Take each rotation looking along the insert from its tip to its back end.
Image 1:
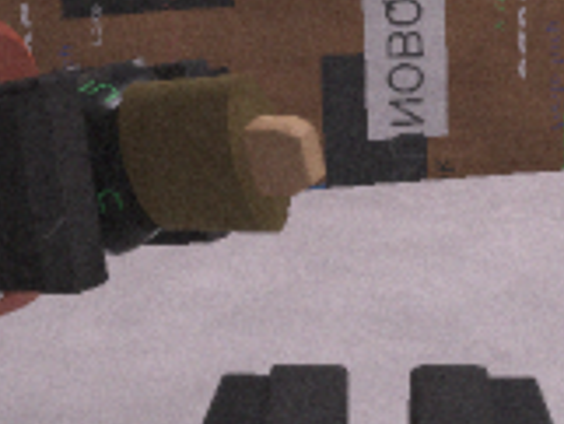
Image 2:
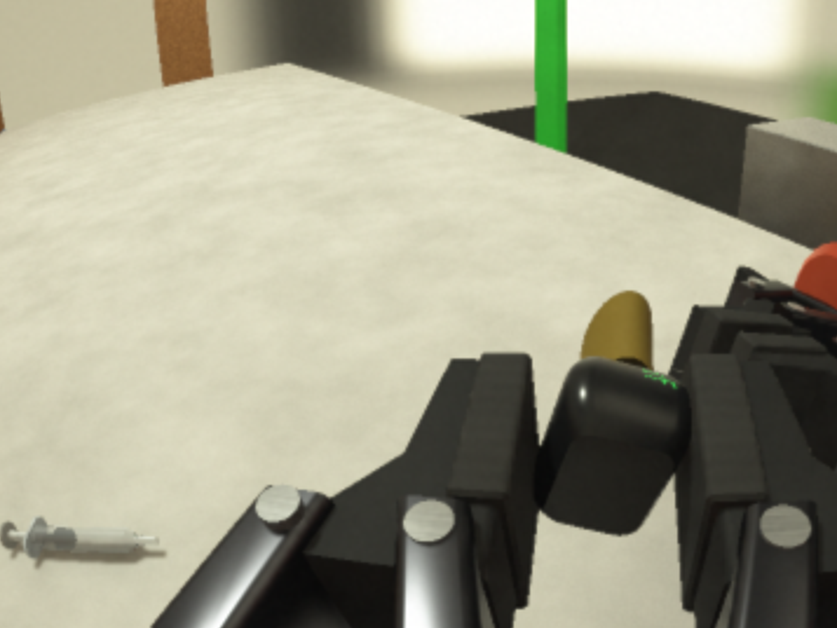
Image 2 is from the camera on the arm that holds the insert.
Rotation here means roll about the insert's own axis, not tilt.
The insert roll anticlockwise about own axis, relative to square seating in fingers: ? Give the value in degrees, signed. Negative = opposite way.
17
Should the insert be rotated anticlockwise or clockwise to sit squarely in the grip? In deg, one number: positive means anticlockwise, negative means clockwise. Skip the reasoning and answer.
-17
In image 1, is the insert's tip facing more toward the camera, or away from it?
toward
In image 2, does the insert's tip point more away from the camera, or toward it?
away
